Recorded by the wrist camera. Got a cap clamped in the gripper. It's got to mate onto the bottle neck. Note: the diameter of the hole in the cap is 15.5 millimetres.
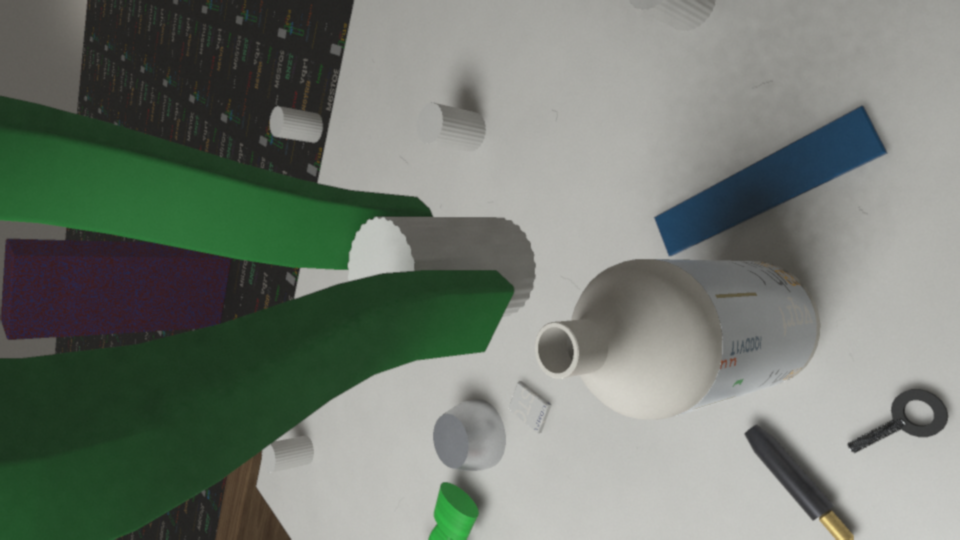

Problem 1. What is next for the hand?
Swing the cap's back end 3 degrees up in the image, pivoting on its leading end. Shift the cap 20.0 mm down in the image and 8.4 mm away from the camera. Then guide it straight on.
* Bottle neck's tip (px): x=555, y=350
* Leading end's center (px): x=498, y=267
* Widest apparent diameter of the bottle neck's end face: 57 px
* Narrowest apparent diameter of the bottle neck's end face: 43 px
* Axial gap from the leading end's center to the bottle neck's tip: 26.9 mm
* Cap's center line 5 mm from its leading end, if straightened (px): x=481, y=267
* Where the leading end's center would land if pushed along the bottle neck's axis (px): x=575, y=267
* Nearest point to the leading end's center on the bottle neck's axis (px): x=477, y=360
